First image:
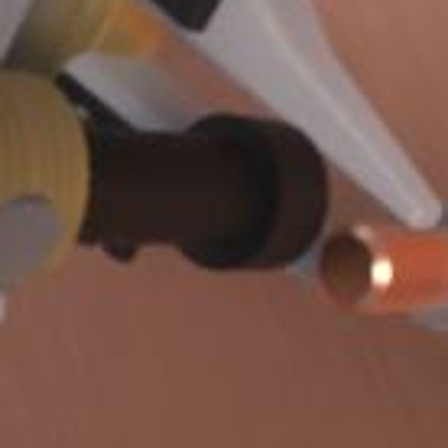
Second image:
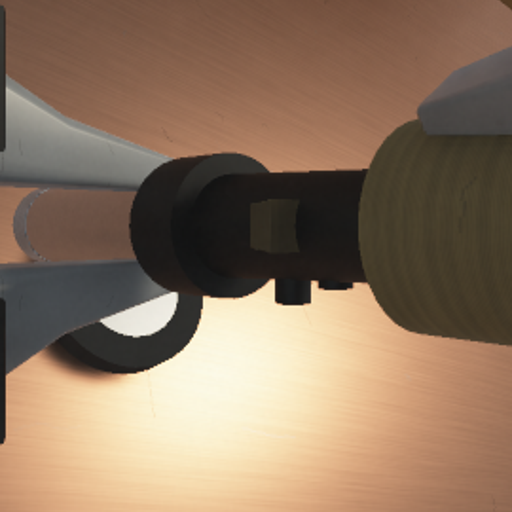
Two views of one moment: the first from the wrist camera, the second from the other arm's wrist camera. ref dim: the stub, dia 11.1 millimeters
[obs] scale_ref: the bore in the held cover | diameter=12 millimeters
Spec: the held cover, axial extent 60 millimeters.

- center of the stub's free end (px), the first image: x=345, y=268
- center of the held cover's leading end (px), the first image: x=269, y=194
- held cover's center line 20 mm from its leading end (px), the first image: x=165, y=188
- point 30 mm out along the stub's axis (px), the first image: x=184, y=271
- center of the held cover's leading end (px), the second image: x=190, y=225
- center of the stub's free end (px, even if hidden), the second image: x=271, y=225
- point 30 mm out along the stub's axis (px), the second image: x=421, y=225
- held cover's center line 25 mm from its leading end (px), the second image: x=310, y=226
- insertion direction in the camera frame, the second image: [-0.72, 0.00, 0.69]
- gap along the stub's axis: 0.2 mm
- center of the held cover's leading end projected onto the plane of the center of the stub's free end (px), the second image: x=189, y=225
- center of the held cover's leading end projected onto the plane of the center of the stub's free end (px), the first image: x=270, y=195

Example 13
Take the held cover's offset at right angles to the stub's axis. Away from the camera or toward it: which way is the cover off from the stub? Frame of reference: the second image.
toward

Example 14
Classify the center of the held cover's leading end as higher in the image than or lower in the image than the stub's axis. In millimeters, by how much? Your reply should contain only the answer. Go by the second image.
0.1 mm lower

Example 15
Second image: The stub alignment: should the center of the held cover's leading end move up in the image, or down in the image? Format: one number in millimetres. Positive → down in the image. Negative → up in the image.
-0.1

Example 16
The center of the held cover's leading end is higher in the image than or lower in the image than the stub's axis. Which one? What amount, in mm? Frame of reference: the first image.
9.0 mm higher
